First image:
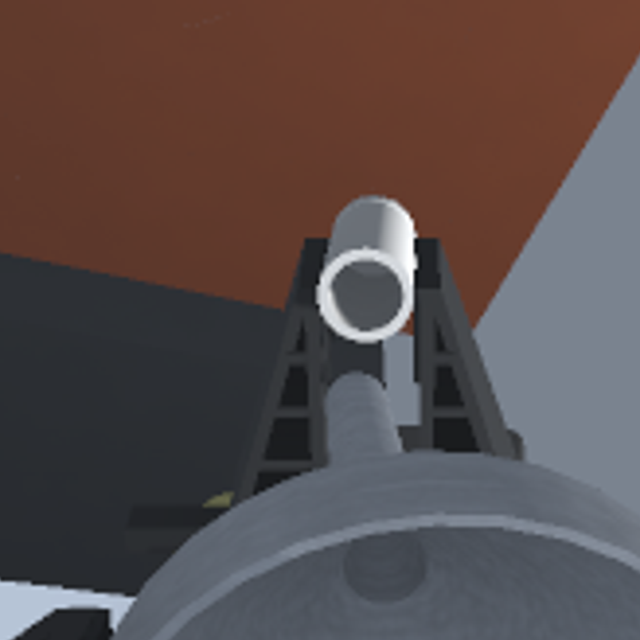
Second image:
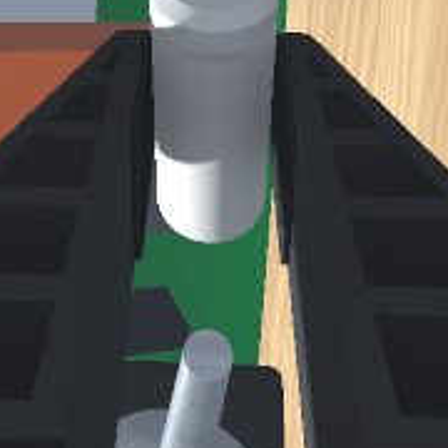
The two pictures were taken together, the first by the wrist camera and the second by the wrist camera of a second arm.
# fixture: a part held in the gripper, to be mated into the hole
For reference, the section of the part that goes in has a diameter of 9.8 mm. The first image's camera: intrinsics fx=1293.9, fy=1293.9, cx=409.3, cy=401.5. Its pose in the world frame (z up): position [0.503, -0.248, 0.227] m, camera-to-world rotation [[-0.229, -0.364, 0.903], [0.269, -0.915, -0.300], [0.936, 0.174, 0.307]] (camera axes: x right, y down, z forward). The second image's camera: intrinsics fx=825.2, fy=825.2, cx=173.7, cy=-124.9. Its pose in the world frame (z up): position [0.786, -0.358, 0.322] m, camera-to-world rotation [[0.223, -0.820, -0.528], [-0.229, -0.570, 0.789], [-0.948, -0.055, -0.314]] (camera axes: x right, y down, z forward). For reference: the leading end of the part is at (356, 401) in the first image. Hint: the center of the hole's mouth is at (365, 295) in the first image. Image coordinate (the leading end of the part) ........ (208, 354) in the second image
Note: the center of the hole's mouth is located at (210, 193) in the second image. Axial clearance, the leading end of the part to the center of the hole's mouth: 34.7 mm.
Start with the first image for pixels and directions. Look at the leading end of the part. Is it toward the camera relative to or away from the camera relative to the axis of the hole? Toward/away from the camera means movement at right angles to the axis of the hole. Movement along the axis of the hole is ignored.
Away

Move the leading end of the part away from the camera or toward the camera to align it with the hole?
Toward

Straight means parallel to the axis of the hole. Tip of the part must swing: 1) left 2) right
2

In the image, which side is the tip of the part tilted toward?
Left
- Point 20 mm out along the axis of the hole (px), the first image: (360, 336)
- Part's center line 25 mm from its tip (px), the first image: (370, 480)
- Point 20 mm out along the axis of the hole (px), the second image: (209, 276)
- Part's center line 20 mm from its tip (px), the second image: (194, 414)
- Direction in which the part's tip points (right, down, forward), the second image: [0.09, -0.83, -0.55]
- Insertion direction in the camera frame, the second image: [-0.01, -0.84, -0.54]
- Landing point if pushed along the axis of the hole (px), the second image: (210, 219)
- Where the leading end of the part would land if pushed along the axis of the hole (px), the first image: (366, 320)
